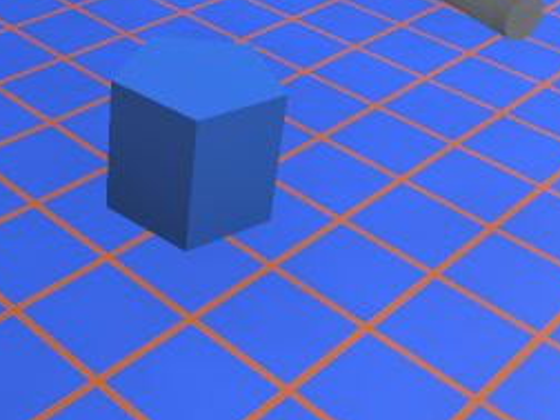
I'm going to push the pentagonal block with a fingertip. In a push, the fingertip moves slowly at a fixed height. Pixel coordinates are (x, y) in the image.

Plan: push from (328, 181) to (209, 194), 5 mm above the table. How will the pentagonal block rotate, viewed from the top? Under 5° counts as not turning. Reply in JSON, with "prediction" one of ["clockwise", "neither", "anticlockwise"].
{"prediction": "clockwise"}
